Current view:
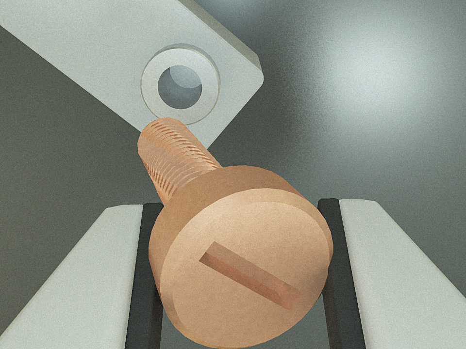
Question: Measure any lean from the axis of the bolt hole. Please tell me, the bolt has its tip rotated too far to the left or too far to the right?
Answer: Too far to the left.
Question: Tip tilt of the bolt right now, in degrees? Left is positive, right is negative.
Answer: +19°
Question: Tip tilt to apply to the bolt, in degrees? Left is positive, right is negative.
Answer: -19°
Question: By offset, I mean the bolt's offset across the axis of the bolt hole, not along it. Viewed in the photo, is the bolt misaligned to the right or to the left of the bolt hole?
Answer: Right
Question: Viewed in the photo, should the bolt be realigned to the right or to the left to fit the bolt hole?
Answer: Left
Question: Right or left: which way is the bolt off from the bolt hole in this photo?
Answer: It's off to the right.
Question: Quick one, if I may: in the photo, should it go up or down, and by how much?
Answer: Up, 1.5 mm
